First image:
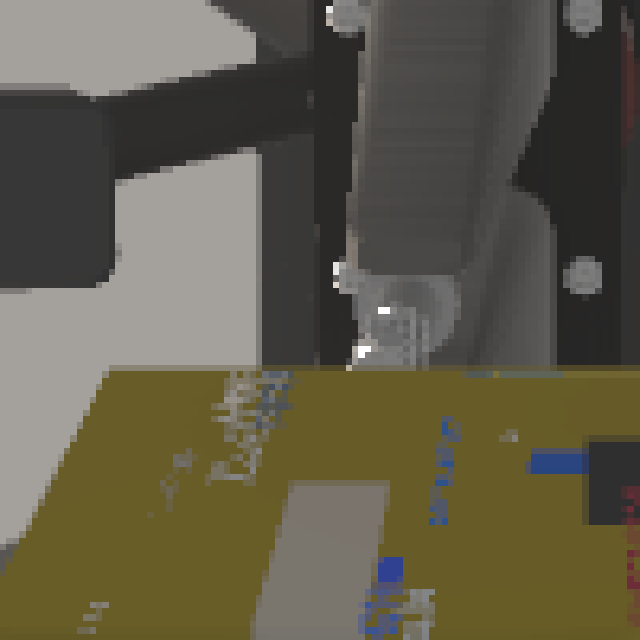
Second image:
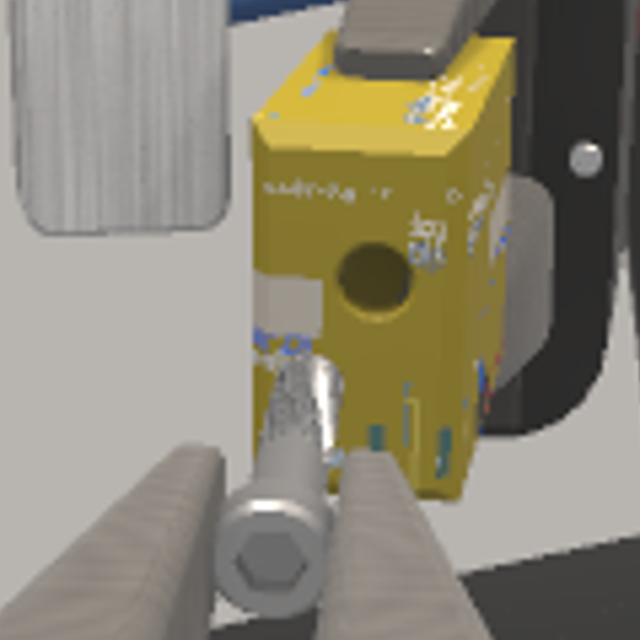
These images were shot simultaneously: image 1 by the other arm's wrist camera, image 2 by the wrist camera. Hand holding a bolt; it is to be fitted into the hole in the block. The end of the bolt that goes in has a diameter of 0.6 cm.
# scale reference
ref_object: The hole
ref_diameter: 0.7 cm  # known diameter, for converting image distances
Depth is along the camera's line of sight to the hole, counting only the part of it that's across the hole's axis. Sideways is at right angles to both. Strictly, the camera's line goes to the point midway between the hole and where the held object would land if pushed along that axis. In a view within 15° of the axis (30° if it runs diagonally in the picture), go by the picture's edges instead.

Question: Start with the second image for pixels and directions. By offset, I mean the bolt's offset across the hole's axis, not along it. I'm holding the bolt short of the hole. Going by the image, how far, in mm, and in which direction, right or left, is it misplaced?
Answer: 1.0 mm, left
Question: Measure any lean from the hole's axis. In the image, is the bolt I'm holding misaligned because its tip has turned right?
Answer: No
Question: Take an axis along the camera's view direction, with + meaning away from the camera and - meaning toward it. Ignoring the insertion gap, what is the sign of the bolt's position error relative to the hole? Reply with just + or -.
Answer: +
